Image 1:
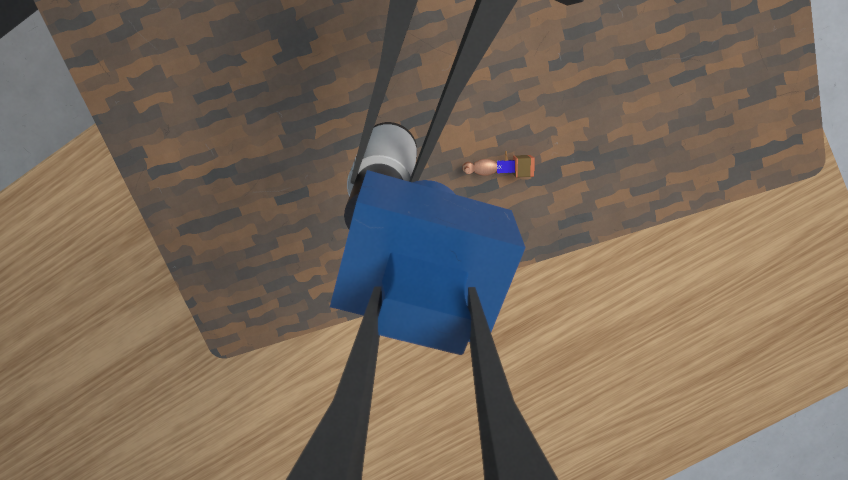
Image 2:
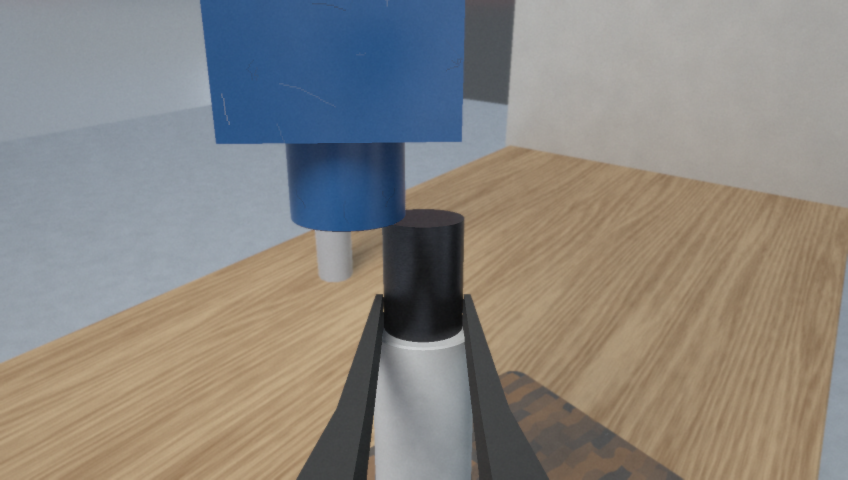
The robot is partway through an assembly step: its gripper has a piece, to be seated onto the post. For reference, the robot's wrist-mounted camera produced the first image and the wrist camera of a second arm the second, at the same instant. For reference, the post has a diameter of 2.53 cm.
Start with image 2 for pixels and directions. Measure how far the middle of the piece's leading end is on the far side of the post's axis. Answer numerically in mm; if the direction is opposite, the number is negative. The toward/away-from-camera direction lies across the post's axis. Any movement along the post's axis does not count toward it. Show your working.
Image 2: leading end at (348,215), post at (423,217)
Image 1: leading end at (425,215), post at (372,217)
Let g be the gap along the axis, d the offset away from image 2's camera, and s the offset to the right in image 2
s ≈ -21.9 mm
In image 2 it looks 0.5 mm out along the axis: 0.97 g + 0.22 d + 0.01 s = 0.5
In image 1 it looks -6.4 mm out along the axis: 0.43 g + 0.9 d - 0.03 s = -6.4
Solving: g = 2.8 mm, d = -9.2 mm
Answer: -9.2
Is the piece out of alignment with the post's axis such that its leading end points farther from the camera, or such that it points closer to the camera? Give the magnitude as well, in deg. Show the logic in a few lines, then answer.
If it were straight, the piece would be seen about 77° from end-on
It's seen about 75° from end-on
Its rear end leans 77 - 75 = 2° closer to the camera, so its leading end points farther from the camera
Answer: farther, 2 degrees
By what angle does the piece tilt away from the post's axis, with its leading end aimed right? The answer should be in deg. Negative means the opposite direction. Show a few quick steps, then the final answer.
Leading end at (348,215)
50 mm back along its center line: (341,28)
If it were straight, that would be at (342,29)
The difference has a component of 0.2 px left
At about 3.87 px/mm, that's 0.2 / 3.87 = 0.1 mm
Its rear end leans asin(0.1 / 50) = 0° that way
Answer: 0
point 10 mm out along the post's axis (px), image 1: (370,226)
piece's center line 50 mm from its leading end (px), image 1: (425,267)
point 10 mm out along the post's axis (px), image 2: (423,185)
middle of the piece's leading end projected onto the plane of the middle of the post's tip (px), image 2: (349,225)
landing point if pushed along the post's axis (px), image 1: (425,212)
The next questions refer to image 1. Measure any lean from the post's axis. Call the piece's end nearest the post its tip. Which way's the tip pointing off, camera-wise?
Away from the camera.
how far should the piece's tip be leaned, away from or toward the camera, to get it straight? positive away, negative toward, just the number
-3°
